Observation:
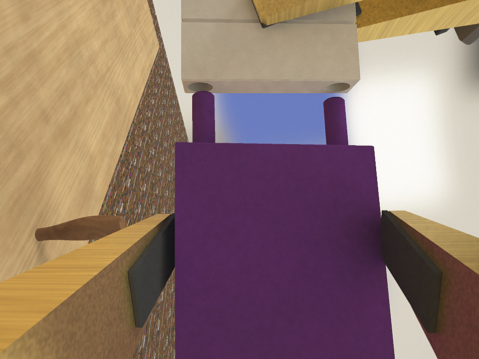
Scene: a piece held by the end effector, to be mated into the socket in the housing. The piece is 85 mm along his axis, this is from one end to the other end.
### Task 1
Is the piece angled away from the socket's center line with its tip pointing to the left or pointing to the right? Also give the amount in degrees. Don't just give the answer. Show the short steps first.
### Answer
Tip at x=270, y=97
50 mm back along its center line: x=279, y=273
If it were straight, that would be at x=276, y=272
The difference has a component of 2.5 px to the right
At about 3.7 px/mm, that's 2.5 / 3.7 = 0.7 mm
Its rear end leans asin(0.7 / 50) = 1° that way, so its tip points to the left
So: left, 1°
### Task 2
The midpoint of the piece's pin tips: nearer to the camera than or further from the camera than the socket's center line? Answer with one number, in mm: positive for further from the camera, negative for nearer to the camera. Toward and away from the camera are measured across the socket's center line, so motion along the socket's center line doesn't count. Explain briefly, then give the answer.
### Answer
Tip at x=270, y=97, socket at x=269, y=87
Gap along the axis ≈ 1.8 mm
Pushed straight in, it lands at x=270, y=91
Its miss has a component of 3.9 px further from the camera
Scale that way ≈ 1.3 px/mm
Offset = 3.9 / 1.3 = 3.0 mm
So: 3.0
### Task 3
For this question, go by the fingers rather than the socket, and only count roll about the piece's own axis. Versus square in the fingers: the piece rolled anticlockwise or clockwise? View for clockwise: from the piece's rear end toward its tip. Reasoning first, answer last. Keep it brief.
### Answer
Across its tip, its midline runs from x=192, y=94 to x=343, y=100
Square in the fingers, that would run from x=194, y=102 to x=350, y=91
So it's rolled about 16° clockwise
So: clockwise
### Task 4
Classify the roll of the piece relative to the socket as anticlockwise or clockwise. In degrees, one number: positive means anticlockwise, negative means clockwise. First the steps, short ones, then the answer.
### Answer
Across its tip, its midline runs from x=192, y=94 to x=343, y=100
Matched to the socket, that would run from x=192, y=97 to x=346, y=96
So it's rolled about 7° clockwise
So: -7
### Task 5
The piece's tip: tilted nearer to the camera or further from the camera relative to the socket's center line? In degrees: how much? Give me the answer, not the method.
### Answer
further, 2°
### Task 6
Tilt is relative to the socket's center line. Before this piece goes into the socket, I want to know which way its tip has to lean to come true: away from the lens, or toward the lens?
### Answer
Toward the lens
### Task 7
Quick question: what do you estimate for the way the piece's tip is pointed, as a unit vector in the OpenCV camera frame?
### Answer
[-0.03, -0.99, 0.17]
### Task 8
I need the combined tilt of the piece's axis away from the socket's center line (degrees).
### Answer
2°
